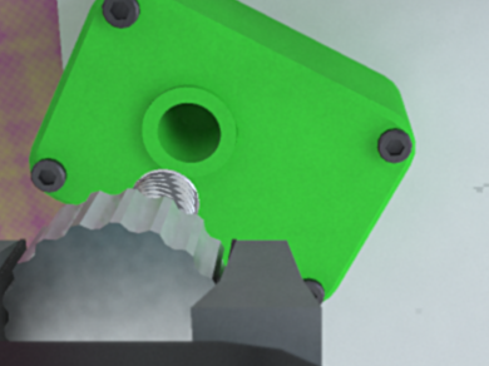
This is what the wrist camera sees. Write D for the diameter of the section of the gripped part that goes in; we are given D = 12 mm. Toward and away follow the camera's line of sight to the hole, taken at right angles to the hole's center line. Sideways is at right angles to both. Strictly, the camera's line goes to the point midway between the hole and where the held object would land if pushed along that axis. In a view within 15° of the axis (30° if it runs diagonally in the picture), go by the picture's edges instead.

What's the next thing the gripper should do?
Move the gripped part 4 mm towards the camera. Then guide it straight in.
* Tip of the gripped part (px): (165, 199)
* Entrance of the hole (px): (189, 133)
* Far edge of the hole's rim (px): (178, 160)
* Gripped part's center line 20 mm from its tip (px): (145, 250)
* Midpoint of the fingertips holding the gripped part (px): (132, 277)
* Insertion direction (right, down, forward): [0.00, -0.38, 0.93]
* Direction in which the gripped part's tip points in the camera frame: [0.01, -0.38, 0.93]
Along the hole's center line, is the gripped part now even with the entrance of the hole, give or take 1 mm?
No
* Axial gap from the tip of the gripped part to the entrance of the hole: 25 mm
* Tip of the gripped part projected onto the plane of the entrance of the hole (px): (184, 152)
